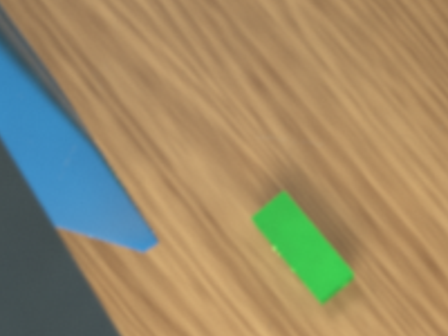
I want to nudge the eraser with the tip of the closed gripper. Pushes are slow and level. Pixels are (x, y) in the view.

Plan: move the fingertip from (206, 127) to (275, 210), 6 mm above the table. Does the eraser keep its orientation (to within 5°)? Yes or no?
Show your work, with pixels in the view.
In the view, it goes mostly down.
The center of mass is at (303, 248).
The push's line passes through the center of mass.
Pushing down, through the center of mass, slides it with almost no turn.
Answer: Yes
